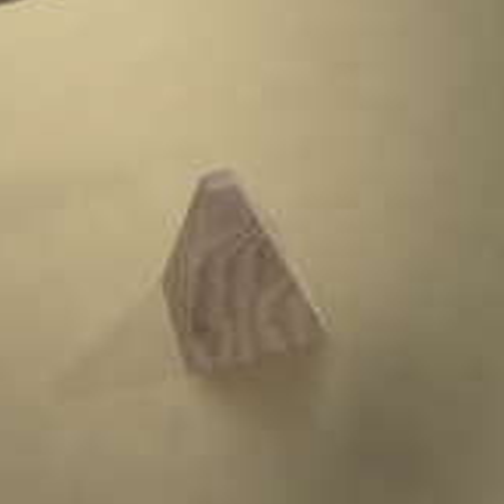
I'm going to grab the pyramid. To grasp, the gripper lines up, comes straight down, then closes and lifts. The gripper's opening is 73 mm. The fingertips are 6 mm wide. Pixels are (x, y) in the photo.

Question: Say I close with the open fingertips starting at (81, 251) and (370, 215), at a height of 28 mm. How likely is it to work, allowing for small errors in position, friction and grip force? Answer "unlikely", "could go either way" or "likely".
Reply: likely
